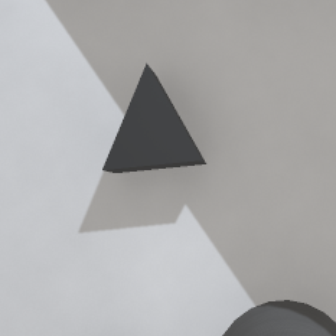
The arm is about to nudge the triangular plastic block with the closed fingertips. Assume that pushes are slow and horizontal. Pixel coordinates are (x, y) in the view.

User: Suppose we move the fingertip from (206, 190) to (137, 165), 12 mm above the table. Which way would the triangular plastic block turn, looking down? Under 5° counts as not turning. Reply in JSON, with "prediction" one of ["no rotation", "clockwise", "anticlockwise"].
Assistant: {"prediction": "clockwise"}
